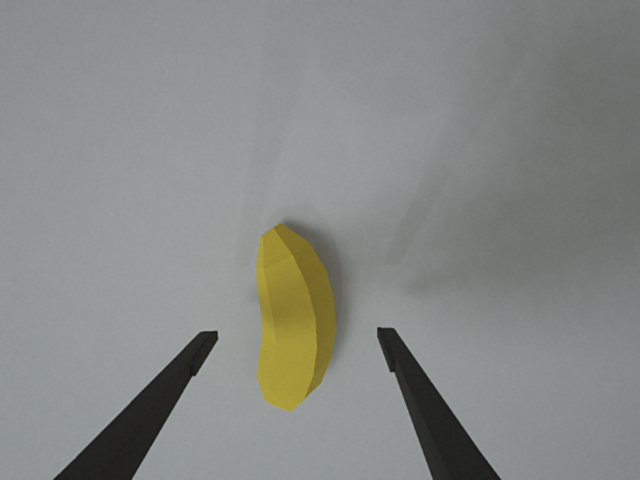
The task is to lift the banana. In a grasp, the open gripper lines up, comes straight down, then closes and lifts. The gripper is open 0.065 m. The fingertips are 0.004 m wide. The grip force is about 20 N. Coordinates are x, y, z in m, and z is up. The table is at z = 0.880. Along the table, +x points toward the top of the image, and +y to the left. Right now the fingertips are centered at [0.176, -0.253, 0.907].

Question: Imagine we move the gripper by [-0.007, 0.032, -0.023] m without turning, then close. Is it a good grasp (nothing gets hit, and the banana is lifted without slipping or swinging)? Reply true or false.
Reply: false
